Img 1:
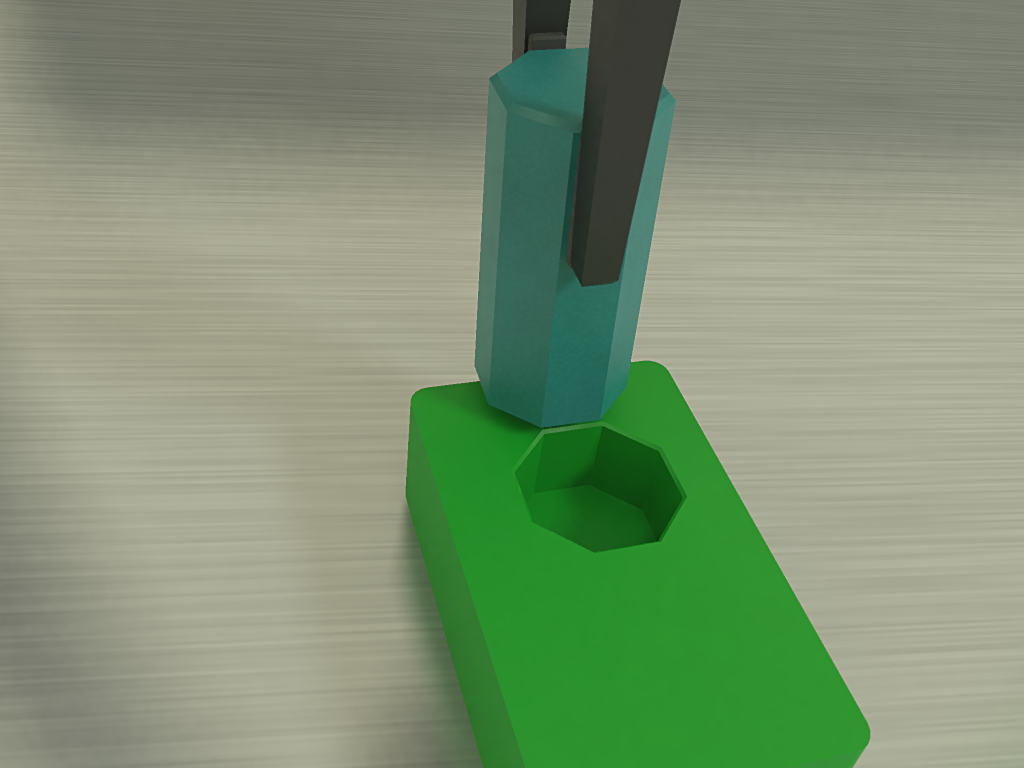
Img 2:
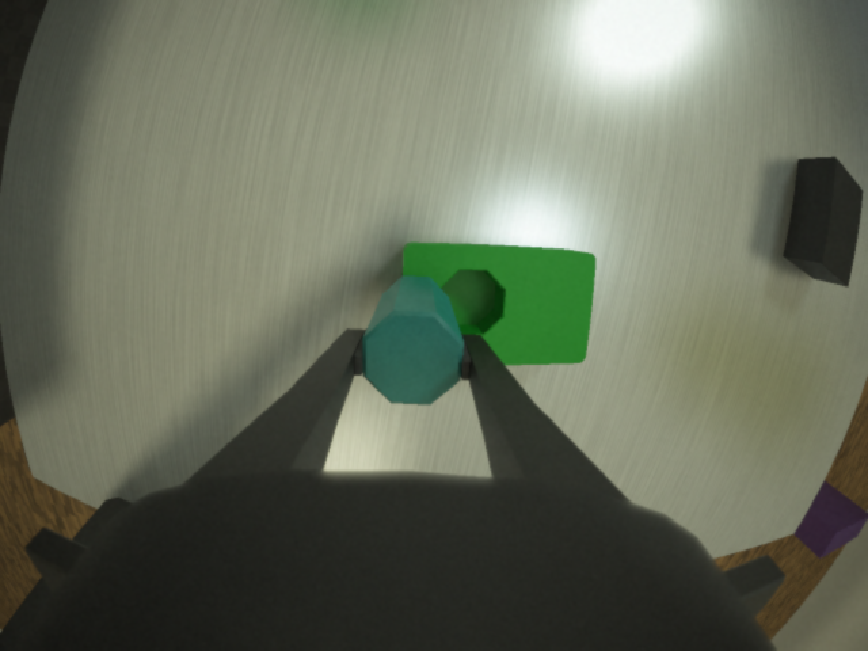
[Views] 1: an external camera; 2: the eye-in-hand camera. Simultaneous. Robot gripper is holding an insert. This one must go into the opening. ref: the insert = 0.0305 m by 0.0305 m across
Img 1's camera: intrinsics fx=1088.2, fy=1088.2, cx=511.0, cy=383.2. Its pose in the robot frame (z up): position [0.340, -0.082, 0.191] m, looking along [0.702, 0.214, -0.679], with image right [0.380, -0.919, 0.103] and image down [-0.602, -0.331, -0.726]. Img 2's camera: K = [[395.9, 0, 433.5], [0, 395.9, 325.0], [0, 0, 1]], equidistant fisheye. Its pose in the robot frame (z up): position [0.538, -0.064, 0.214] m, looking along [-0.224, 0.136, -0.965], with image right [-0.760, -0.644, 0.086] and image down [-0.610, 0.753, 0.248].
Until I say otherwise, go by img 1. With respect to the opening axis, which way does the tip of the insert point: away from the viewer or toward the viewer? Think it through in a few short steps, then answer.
Tip at (549, 380)
50 mm back along its center line: (572, 176)
If it were straight, that would be at (584, 182)
The difference has a component of 4.6 px away from the viewer
At about 2.91 px/mm, that's 4.6 / 2.91 = 1.6 mm
Its rear end leans asin(1.6 / 50) = 2° that way, so its tip points toward the viewer
Final answer: toward

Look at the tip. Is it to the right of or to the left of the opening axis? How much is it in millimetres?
left, 14.3 mm

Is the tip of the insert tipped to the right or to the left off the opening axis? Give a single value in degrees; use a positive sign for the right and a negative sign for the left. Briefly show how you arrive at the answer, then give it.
Tip at (549, 380)
50 mm back along its center line: (572, 176)
If it were straight, that would be at (584, 182)
The difference has a component of 13.2 px to the left
At about 5.41 px/mm, that's 13.2 / 5.41 = 2.4 mm
Its rear end leans asin(2.4 / 50) = 3° that way, so its tip points to the right
Final answer: 3

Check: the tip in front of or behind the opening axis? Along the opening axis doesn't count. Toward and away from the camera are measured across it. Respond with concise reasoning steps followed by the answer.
Img 1: tip at (549, 380), opening at (599, 483)
Img 2: tip at (414, 308), opening at (472, 303)
Let g be the gap along the axis, d the offset away from img 1's camera, and s the offset to the right in img 1
s ≈ -14.3 mm
In img 1 it looks 18.9 mm out along the axis: 0.68 g + 0.73 d + 0.04 s = 18.9
In img 2 it looks -16.4 mm out along the axis: 0.26 g - 0.91 d - 0.31 s = -16.4
Solving: g = 3.1 mm, d = 23.8 mm
Final answer: behind
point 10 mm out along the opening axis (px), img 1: (607, 449)
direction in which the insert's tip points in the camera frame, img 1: [-0.06, 0.76, 0.65]
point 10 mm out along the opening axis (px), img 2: (475, 307)
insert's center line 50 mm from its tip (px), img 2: (413, 341)
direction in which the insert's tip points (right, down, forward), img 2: [-0.03, -0.28, 0.96]
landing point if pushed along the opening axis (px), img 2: (414, 306)
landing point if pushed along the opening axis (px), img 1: (547, 391)

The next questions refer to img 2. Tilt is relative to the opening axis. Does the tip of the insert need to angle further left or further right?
Further left

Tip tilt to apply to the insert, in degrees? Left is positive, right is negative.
+3°
